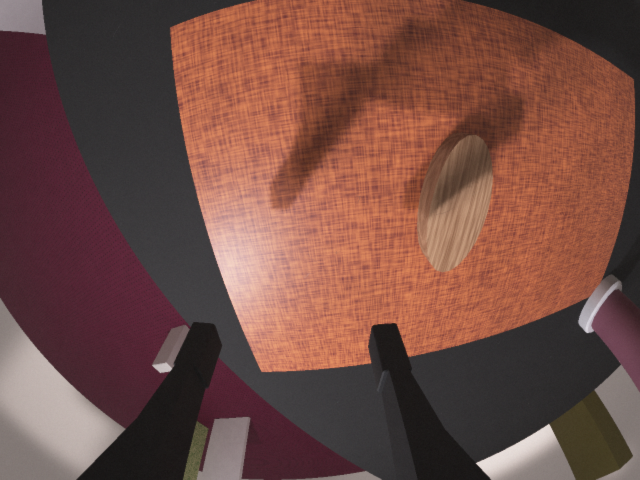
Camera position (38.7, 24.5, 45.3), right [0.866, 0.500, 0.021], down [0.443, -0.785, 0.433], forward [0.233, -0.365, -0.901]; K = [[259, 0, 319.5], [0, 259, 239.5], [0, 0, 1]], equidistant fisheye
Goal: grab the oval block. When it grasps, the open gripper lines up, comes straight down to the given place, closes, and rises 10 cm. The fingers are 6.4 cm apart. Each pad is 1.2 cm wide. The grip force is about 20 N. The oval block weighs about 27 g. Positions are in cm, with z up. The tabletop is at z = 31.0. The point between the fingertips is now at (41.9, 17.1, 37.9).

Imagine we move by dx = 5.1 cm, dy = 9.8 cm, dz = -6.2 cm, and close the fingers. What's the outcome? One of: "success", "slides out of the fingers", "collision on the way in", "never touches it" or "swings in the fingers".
success

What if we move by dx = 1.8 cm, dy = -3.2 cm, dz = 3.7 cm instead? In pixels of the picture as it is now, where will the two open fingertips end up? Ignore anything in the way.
(222, 445) and (369, 449)

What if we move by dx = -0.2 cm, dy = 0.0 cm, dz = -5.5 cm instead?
(242, 267) and (349, 266)

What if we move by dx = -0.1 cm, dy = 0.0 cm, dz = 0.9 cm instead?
(212, 350) and (371, 352)

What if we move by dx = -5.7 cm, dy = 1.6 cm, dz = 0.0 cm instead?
(112, 248) and (257, 248)
